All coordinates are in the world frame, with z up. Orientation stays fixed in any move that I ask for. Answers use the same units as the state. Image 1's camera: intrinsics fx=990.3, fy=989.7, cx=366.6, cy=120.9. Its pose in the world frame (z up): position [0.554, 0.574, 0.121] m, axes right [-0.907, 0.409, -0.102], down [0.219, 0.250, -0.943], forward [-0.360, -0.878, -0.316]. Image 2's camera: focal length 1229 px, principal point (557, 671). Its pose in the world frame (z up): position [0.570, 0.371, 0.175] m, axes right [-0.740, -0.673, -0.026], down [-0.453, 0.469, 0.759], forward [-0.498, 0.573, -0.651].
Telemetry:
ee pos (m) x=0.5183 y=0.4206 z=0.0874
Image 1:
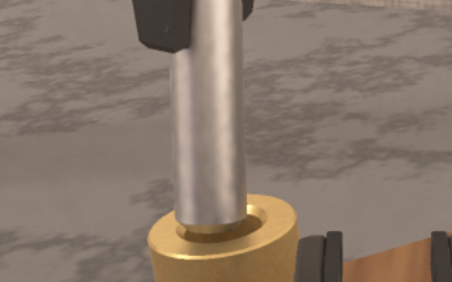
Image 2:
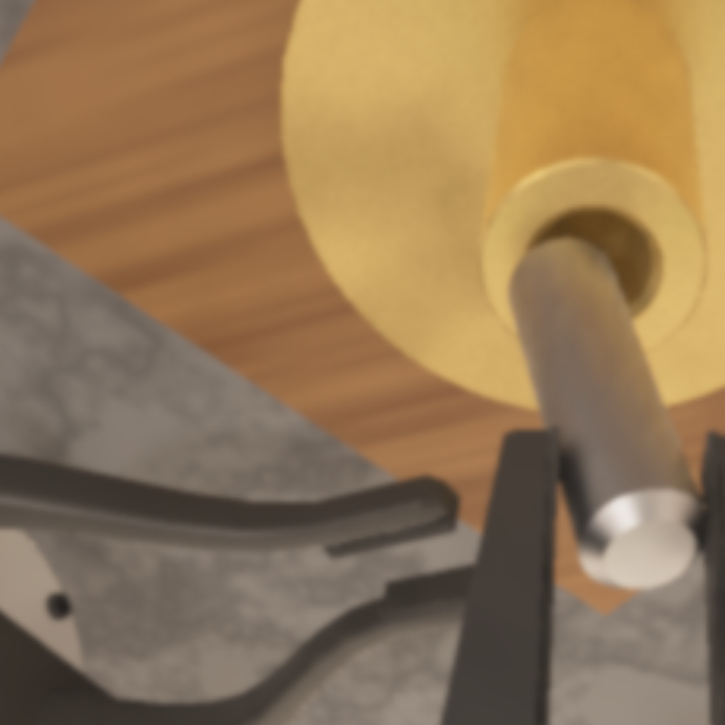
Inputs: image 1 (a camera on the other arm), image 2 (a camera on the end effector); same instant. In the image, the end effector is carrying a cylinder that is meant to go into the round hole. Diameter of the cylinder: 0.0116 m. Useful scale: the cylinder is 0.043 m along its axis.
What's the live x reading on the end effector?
0.5183 m
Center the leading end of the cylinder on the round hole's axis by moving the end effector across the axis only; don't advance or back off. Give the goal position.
x=0.5158 y=0.4177 z=0.0874
